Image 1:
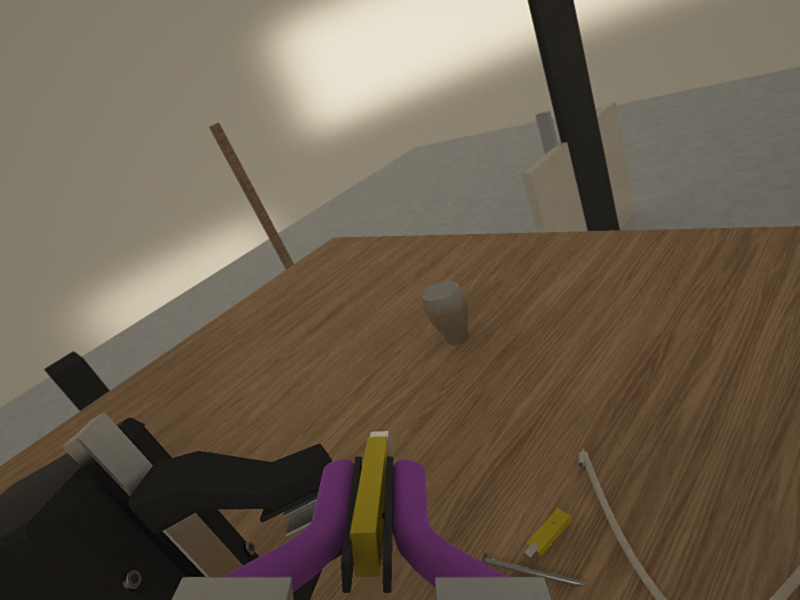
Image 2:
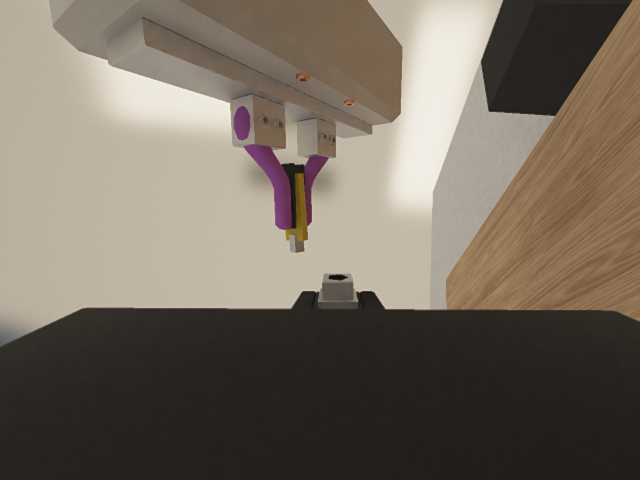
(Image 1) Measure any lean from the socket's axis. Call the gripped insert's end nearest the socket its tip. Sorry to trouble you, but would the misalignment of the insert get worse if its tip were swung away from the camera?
Yes
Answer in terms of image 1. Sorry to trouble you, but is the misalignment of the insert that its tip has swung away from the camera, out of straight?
Yes
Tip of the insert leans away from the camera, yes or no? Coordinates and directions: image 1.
Yes
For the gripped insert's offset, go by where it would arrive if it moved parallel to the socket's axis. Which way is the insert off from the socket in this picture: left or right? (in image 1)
right
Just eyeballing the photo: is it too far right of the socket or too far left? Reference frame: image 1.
It's too far right.
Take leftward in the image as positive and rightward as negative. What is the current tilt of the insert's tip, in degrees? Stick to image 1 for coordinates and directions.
-3°
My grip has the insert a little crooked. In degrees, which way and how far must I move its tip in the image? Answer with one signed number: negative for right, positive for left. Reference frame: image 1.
3°
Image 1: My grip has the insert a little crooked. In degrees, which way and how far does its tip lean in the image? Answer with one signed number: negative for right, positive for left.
-3°
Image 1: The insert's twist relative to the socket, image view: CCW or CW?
CW
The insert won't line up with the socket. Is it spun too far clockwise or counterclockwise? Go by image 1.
It's spun 27° too far clockwise.
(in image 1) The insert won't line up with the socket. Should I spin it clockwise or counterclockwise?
Spin it 27° counterclockwise.
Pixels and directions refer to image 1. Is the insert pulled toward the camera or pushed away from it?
pulled
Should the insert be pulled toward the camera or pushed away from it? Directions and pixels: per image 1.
pushed
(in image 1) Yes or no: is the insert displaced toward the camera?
Yes
